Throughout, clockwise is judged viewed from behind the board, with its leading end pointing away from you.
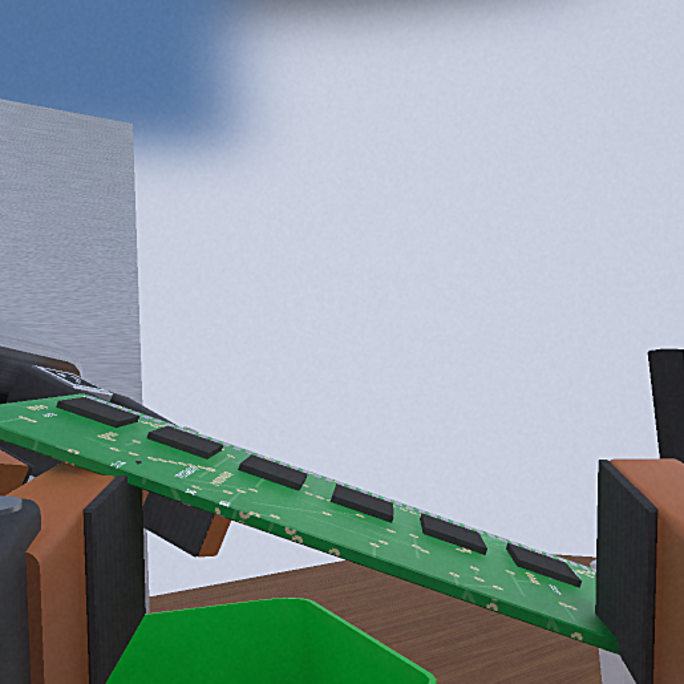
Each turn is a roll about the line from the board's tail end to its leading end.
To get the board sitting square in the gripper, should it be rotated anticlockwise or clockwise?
Anticlockwise

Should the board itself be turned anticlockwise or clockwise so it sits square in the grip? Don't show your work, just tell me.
Anticlockwise
